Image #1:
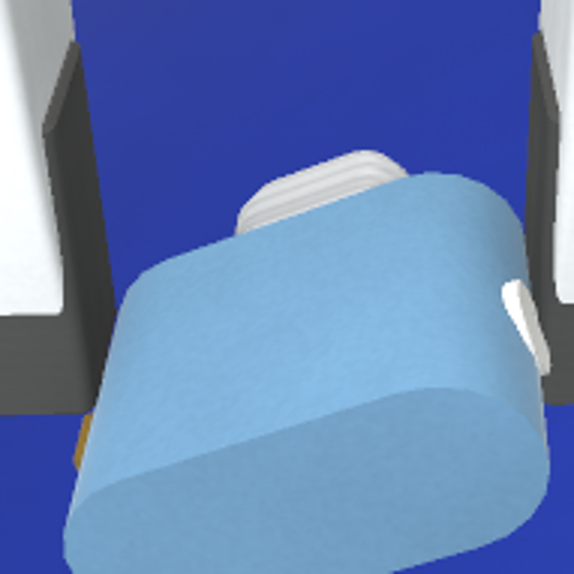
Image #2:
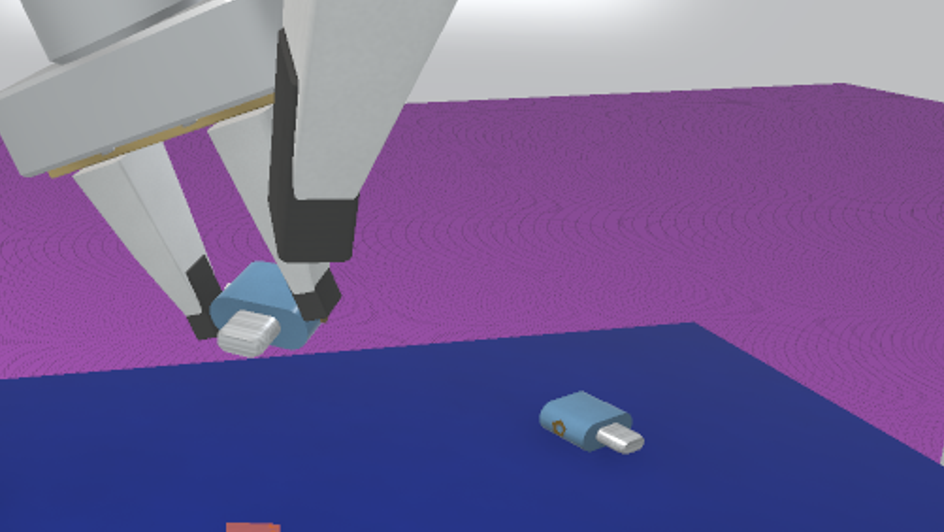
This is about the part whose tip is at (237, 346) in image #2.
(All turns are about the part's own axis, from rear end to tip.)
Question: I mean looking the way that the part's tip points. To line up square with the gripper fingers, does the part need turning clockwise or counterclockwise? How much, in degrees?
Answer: 22° clockwise
